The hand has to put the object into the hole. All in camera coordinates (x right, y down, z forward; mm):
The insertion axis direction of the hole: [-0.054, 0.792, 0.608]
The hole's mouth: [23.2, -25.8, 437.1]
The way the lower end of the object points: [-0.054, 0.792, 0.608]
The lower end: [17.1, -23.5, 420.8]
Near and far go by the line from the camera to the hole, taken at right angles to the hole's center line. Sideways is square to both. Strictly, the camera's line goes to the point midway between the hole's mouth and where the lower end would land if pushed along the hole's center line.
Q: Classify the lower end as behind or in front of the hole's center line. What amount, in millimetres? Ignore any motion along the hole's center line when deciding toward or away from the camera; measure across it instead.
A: In front, 14.9 mm

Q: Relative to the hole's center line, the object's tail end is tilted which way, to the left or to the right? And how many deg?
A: 0°

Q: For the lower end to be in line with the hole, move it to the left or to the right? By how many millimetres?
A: Right, 5.2 mm
